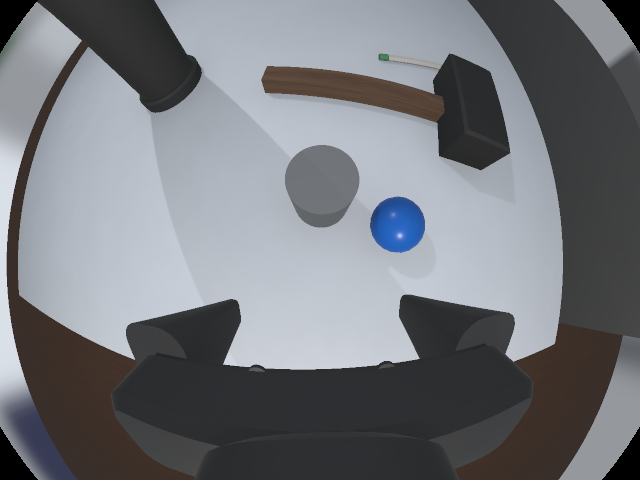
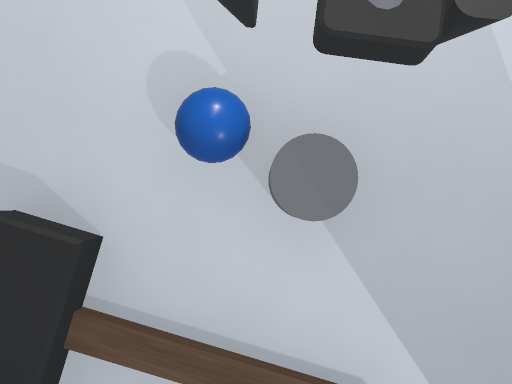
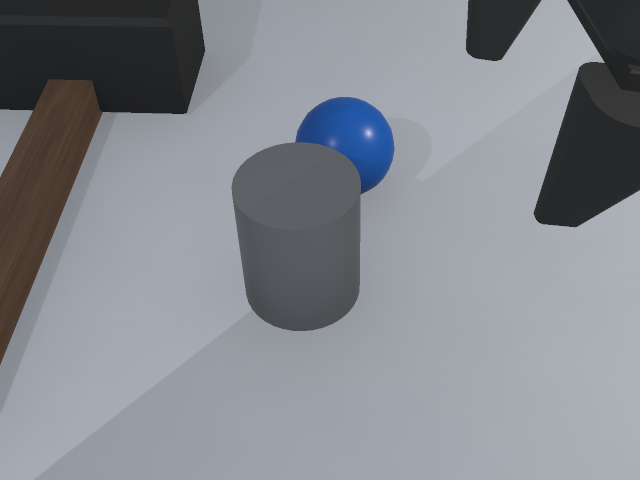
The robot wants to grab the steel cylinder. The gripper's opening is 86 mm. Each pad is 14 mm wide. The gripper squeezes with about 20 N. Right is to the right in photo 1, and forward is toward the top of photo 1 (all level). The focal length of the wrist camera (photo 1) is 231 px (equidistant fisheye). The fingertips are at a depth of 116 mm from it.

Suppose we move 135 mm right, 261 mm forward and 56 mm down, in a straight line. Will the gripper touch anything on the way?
Yes.
